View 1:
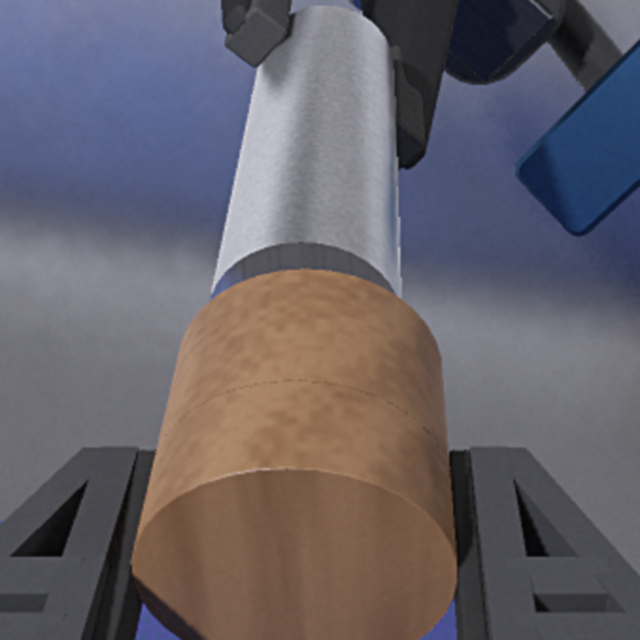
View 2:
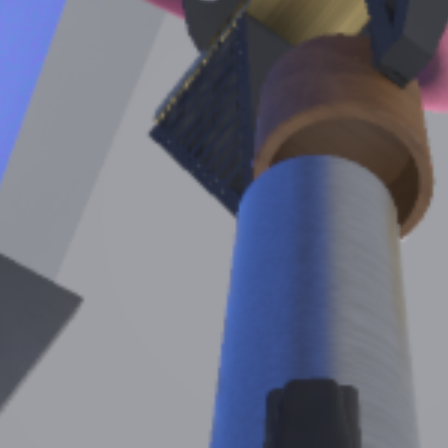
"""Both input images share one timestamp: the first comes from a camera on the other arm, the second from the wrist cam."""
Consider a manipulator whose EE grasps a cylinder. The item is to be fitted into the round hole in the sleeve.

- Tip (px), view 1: [305, 321]
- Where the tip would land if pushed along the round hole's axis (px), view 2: [317, 180]
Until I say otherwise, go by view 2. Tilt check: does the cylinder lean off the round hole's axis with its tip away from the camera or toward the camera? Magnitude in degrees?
0.0 degrees
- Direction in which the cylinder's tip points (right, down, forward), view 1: [0.00, 0.60, -0.80]
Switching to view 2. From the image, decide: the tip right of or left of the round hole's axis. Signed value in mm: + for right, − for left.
-3.4
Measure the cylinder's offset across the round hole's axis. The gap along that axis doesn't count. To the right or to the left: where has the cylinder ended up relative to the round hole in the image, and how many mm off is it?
To the left, 3.4 mm
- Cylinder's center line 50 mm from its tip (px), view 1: [324, 103]
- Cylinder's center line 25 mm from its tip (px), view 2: [316, 345]
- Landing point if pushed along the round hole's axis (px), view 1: [298, 397]
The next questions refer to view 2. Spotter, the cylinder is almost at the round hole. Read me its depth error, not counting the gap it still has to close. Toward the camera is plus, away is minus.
+1.0 mm
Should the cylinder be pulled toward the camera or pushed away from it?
pushed
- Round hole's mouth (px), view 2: [342, 186]
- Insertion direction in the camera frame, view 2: [0.00, -0.52, 0.85]
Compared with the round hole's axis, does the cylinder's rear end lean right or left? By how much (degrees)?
0.0 degrees
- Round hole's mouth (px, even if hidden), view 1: [311, 372]
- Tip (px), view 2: [317, 225]
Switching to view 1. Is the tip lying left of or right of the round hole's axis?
Left
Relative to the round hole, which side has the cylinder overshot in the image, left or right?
Left
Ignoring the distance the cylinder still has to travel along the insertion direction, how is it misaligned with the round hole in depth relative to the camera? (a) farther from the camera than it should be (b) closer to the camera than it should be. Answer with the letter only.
a
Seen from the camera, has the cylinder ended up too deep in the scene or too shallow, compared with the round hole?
Too deep
